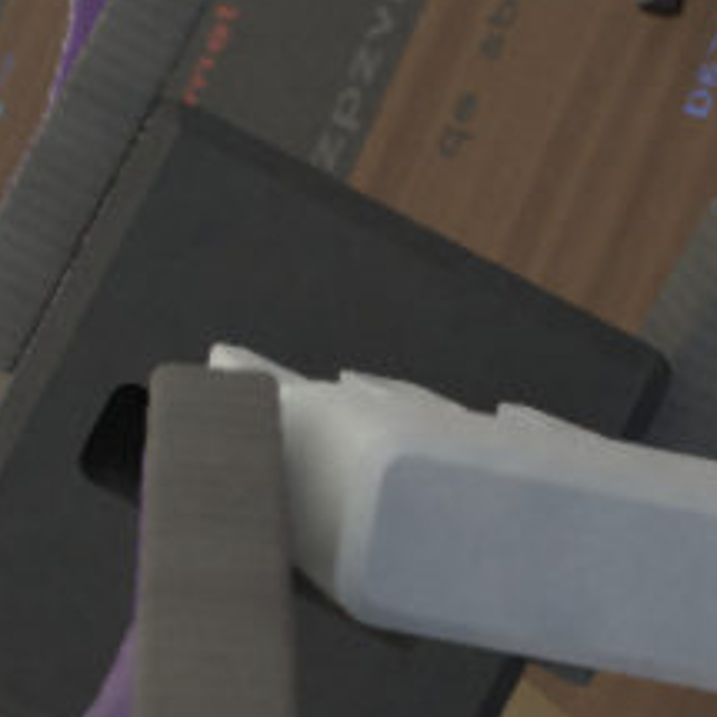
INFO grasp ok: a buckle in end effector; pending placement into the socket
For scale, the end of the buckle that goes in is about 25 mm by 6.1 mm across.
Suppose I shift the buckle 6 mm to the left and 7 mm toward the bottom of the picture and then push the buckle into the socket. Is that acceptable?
Not yet. Tilt the buckle's tail end 9.8° to the left, pivoting on its tip. Turn it 15.8° clockwise, as seen from its tail end. Then make that move, and slide it straight in.
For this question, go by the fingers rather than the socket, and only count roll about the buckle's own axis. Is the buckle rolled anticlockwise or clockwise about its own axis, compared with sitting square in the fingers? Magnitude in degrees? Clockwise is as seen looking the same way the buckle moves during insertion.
Clockwise, 8.6°
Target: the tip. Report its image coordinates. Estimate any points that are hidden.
(366, 421)
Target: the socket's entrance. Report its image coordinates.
(266, 515)
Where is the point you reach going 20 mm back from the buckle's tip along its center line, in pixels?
(467, 477)
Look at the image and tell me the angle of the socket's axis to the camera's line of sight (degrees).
11.4°
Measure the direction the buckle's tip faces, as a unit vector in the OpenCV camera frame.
[-0.12, 0.06, 0.99]
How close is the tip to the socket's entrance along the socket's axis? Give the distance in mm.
Can't tell exactly from nearly end-on: about 2 to 19 mm. A look from the side would settle it.
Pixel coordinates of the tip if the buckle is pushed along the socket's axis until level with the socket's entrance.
(358, 411)
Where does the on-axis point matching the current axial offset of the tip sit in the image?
(271, 528)
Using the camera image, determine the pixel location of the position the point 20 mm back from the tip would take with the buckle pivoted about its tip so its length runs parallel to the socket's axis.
(408, 473)
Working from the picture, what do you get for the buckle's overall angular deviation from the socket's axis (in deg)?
9.8°
